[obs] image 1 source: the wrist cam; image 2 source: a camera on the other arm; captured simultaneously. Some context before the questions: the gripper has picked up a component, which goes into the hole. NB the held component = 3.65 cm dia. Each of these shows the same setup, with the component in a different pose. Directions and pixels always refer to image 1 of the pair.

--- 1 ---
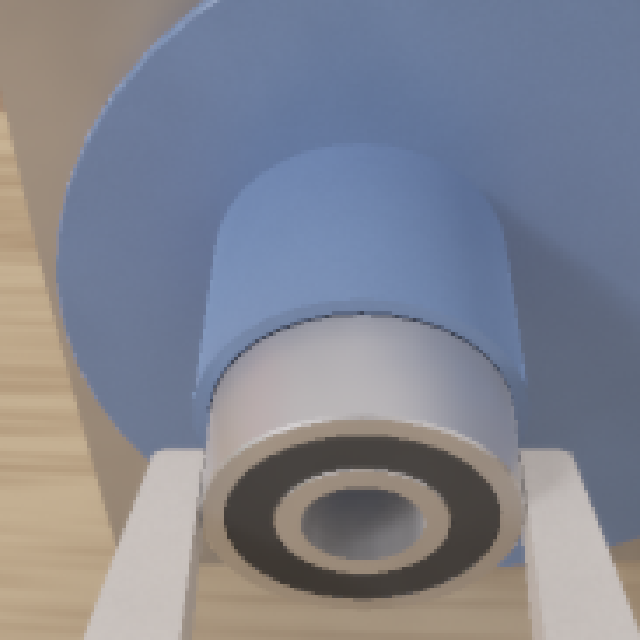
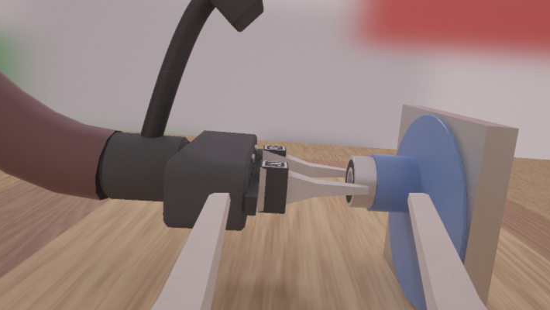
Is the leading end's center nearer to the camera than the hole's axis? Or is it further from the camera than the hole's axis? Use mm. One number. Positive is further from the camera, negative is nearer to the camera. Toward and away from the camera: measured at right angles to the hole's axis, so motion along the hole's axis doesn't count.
0.1
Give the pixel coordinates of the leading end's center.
[362, 426]

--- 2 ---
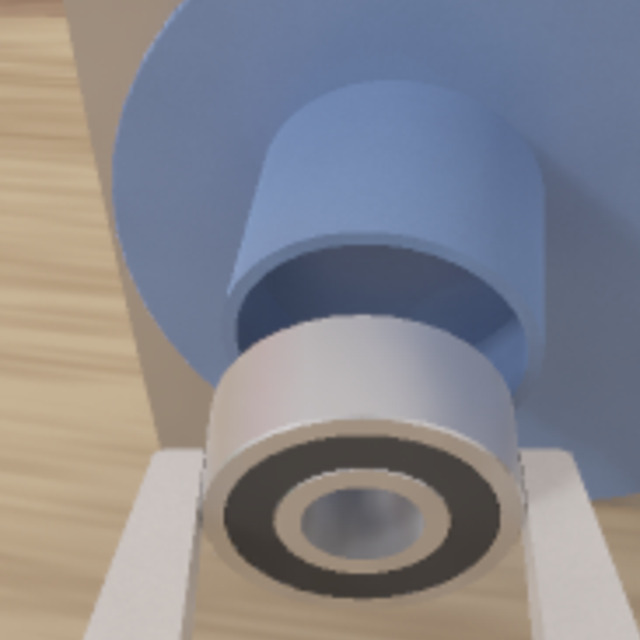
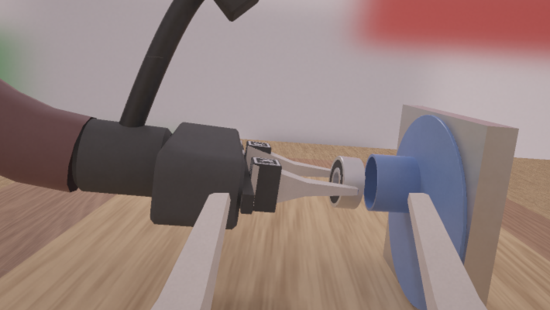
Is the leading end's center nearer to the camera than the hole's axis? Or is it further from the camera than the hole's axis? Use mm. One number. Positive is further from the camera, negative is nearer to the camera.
2.0
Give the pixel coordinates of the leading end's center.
[362, 426]

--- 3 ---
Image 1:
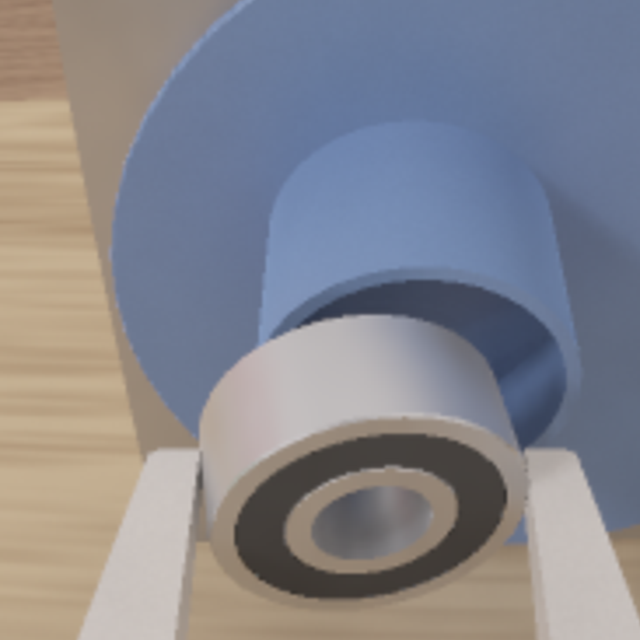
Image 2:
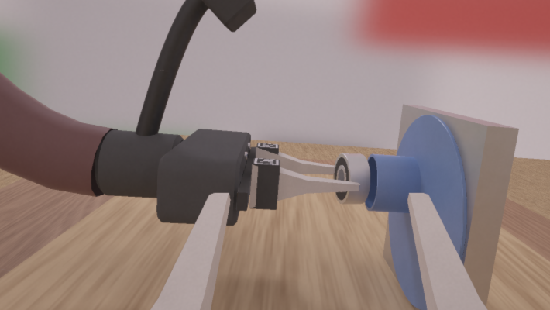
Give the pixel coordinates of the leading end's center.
[350, 426]

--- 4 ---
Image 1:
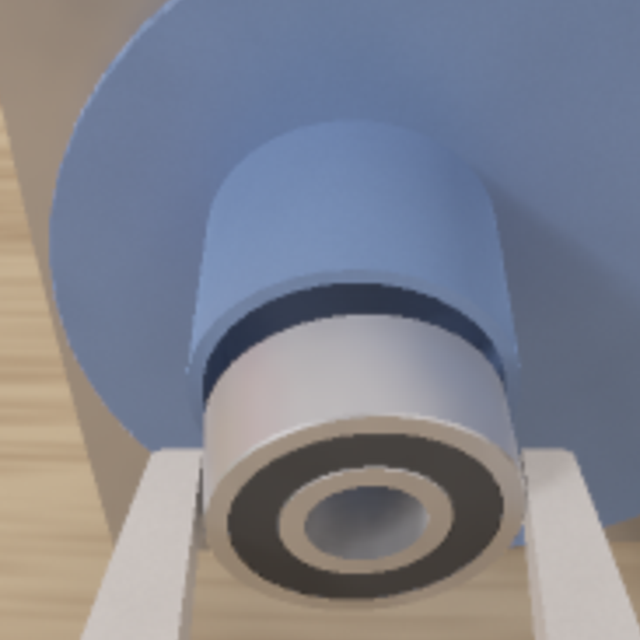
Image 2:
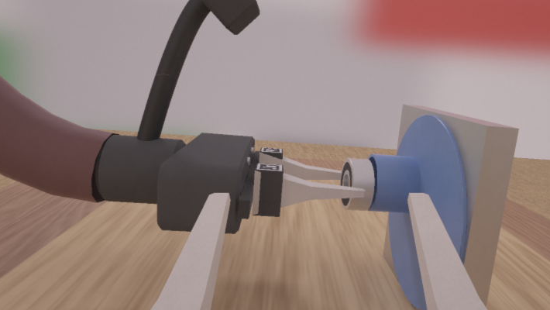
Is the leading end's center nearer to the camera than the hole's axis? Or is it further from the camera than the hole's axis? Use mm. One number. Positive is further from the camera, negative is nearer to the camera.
2.1
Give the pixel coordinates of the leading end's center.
[356, 426]

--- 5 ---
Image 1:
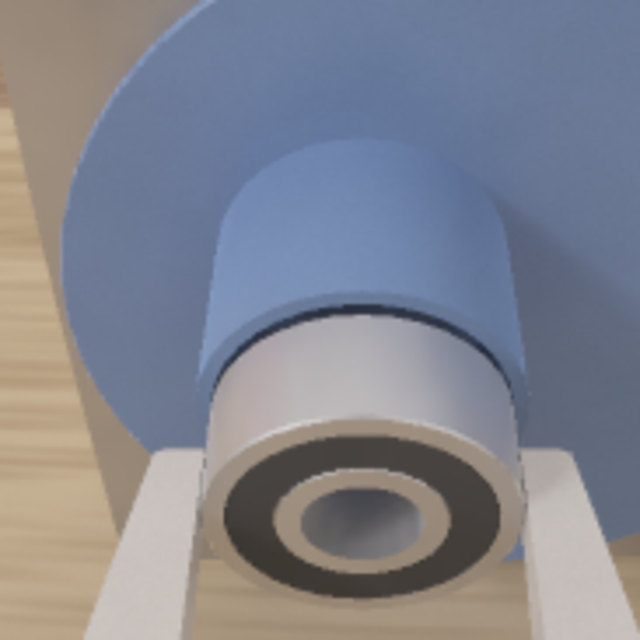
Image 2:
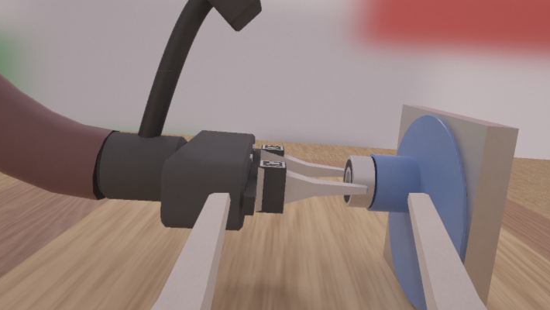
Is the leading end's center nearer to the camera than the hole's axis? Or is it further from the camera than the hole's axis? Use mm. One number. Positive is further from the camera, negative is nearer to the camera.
0.0
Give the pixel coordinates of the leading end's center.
[362, 426]

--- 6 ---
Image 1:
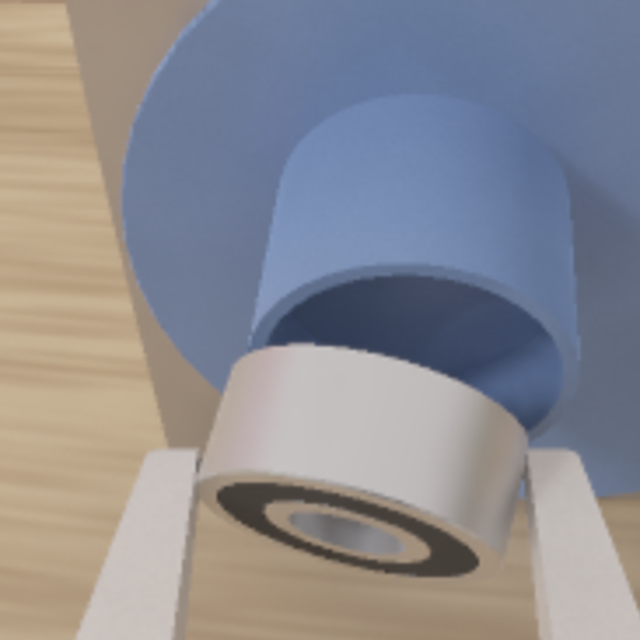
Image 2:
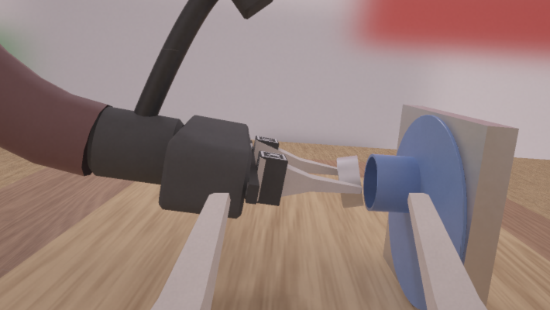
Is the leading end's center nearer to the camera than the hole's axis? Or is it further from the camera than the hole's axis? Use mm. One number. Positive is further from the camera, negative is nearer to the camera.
0.2
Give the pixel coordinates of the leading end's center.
[378, 417]
